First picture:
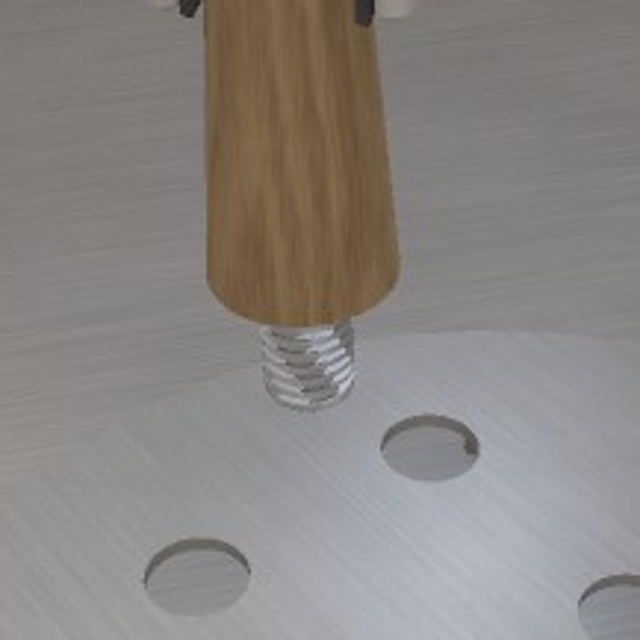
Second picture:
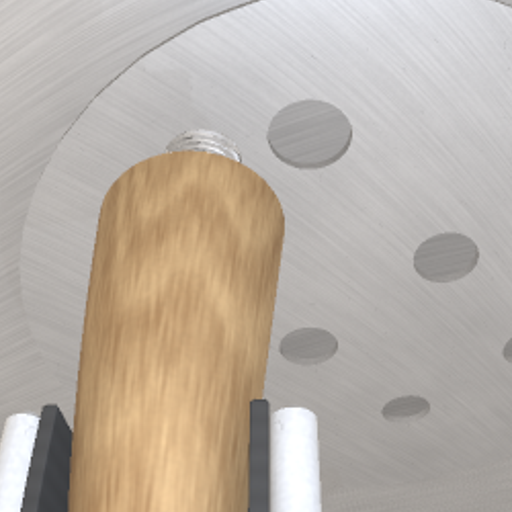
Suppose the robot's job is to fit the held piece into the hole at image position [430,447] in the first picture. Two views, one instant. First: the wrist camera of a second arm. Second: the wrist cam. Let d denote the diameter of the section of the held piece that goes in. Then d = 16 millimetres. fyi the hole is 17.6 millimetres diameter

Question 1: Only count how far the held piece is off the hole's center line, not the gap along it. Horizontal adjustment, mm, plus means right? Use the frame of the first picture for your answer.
21.2 mm

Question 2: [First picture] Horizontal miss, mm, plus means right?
-21.2 mm

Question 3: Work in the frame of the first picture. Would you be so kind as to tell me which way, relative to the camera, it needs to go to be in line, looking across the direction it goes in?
Toward the camera

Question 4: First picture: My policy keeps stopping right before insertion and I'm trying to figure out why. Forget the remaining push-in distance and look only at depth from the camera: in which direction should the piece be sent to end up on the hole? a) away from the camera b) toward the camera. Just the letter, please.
b

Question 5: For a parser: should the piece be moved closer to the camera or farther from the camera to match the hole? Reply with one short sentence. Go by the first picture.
It should be moved closer to the camera.
